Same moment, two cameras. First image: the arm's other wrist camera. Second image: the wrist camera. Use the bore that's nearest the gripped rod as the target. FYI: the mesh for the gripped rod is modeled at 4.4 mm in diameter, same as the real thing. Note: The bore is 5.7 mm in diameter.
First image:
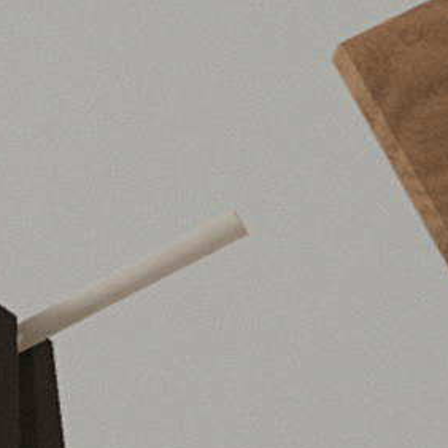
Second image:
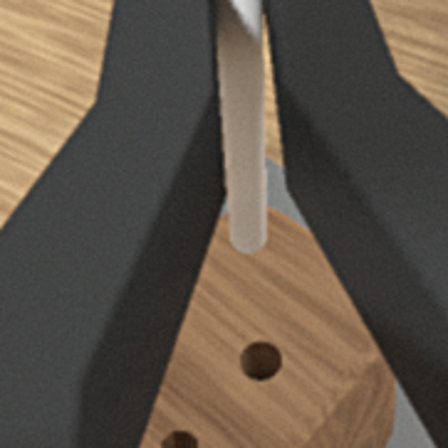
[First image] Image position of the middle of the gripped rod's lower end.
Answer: [240, 221]
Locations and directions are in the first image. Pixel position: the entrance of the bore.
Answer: [402, 184]
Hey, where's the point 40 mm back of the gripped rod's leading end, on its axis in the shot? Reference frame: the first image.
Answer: [29, 332]
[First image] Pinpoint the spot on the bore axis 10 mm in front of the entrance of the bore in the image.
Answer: [328, 212]
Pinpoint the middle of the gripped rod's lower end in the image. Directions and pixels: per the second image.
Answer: [248, 236]
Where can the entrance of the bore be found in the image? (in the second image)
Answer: [260, 360]
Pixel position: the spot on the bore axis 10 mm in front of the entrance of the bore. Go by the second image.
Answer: [256, 319]
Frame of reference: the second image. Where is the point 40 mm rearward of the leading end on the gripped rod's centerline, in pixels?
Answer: [240, 36]
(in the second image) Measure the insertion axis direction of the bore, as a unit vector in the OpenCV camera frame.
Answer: [0.08, 0.77, 0.64]
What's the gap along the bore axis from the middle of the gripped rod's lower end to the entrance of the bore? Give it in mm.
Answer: 22 mm
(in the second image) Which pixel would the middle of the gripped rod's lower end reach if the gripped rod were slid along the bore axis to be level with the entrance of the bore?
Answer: [259, 334]
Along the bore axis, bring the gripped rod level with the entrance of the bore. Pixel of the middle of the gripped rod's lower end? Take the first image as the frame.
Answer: [390, 163]
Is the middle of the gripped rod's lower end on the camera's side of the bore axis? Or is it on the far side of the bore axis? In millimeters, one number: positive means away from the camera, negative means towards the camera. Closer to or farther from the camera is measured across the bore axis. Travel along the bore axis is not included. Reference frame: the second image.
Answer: 4
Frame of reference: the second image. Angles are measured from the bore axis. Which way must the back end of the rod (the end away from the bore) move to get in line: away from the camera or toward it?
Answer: Away from the camera
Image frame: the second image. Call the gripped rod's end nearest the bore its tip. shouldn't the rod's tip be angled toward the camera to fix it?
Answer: yes
